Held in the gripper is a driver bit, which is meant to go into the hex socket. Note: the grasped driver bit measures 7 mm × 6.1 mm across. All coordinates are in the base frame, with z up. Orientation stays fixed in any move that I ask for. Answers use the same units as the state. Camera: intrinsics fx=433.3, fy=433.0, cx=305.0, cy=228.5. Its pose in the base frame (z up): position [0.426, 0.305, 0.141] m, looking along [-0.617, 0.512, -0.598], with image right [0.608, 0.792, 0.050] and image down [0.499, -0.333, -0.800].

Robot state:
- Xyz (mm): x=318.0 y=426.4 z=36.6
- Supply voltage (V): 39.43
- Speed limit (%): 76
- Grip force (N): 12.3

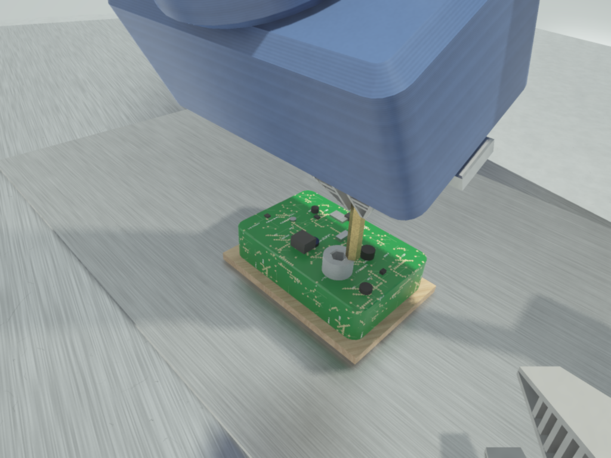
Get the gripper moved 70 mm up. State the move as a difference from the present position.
x=0.0 y=0.0 z=70.0
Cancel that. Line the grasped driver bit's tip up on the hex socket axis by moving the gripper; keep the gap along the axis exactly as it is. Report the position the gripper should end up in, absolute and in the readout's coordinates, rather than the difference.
x=313.1 y=422.1 z=36.6
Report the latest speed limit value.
76%
